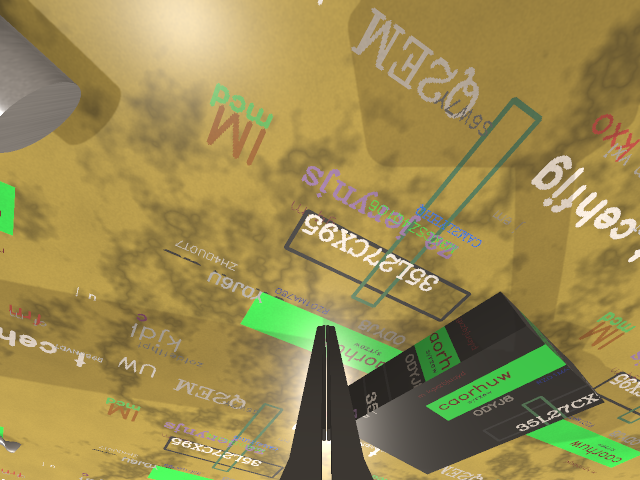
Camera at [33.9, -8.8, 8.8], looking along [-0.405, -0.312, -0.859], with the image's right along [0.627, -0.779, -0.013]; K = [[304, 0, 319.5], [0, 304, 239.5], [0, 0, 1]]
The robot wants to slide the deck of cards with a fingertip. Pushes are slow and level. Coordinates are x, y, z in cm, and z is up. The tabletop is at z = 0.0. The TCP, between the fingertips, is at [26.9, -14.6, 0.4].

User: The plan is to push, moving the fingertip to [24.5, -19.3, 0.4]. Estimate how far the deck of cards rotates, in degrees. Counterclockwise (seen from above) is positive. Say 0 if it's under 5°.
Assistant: 20
